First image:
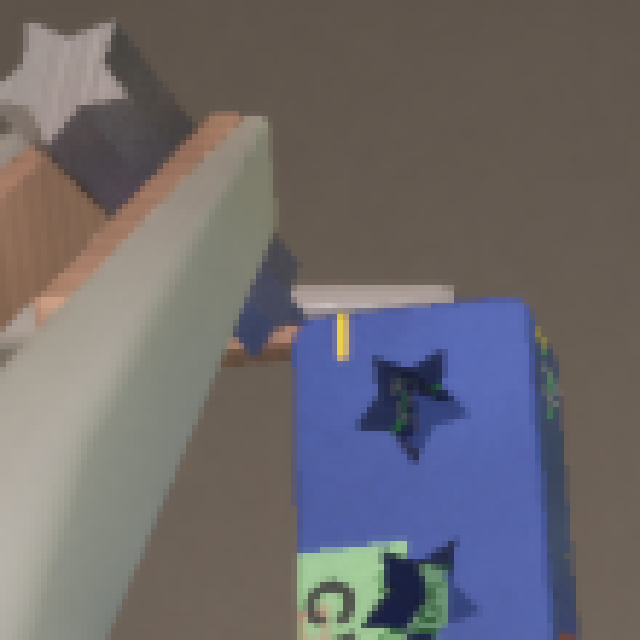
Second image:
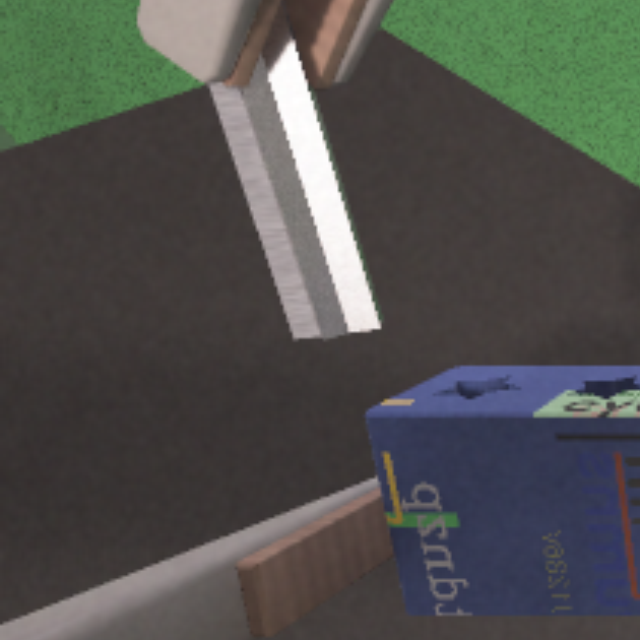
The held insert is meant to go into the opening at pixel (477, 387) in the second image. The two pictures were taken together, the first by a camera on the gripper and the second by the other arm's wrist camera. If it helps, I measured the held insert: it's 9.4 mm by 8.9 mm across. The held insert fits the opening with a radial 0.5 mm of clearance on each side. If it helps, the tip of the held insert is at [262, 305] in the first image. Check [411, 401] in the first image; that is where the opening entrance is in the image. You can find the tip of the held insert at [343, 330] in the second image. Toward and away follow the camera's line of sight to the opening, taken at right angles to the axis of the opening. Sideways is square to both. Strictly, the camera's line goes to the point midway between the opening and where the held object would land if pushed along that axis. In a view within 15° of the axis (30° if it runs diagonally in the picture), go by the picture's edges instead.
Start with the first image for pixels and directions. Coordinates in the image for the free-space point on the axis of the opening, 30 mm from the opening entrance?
[344, 343]
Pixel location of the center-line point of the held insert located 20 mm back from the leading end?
[196, 231]
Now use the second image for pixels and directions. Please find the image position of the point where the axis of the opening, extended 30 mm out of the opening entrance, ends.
[438, 158]
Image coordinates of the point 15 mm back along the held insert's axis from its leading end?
[303, 203]
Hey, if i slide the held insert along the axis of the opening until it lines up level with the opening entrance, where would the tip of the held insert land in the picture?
[361, 414]
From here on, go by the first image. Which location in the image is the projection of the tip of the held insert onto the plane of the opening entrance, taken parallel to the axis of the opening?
[289, 327]
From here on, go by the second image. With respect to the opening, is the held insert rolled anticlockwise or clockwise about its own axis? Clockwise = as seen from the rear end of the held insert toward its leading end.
clockwise
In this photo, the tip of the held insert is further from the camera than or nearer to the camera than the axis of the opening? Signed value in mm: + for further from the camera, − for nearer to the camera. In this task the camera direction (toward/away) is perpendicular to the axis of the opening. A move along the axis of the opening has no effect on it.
-5
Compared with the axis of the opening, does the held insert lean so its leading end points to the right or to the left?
right
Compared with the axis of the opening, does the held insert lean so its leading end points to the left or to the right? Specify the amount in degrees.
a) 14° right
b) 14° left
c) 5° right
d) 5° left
c
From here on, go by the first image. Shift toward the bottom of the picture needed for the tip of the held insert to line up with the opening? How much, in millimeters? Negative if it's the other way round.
7
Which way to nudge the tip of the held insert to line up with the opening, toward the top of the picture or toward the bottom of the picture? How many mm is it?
7 mm down
